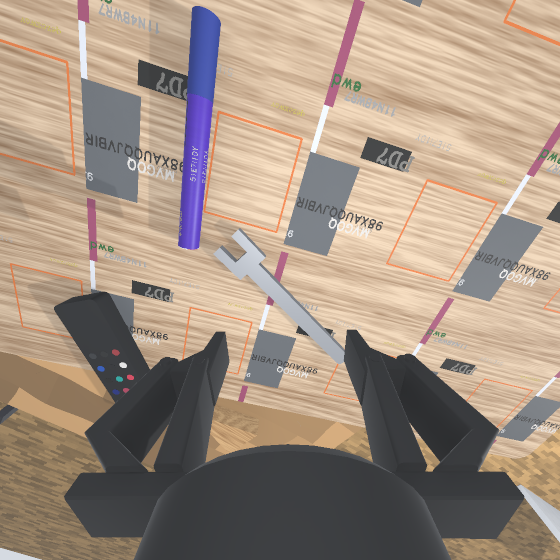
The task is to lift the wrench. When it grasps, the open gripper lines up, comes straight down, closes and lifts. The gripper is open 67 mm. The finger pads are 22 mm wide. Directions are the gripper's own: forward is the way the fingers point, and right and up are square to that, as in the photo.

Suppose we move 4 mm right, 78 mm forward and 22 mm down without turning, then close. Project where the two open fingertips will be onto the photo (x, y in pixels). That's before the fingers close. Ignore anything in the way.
[254, 311] and [326, 309]

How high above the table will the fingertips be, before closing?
5 mm

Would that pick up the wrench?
Yes

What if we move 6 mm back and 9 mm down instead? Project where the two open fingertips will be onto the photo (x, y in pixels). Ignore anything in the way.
[227, 367] and [346, 366]

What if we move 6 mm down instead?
[228, 355] and [344, 354]

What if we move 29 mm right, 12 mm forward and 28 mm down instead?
[279, 369] and [381, 367]

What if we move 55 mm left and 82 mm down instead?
[164, 441] and [257, 440]

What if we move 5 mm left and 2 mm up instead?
[217, 344] and [335, 343]

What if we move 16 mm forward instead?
[233, 330] and [338, 329]
